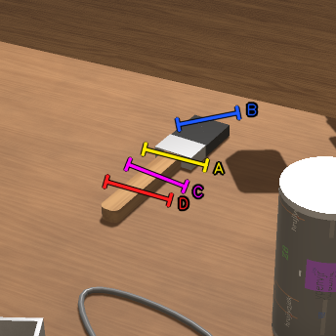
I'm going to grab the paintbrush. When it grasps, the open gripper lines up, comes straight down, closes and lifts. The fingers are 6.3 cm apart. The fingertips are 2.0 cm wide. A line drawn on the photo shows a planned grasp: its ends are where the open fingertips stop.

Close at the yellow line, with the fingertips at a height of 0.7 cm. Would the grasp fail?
No.
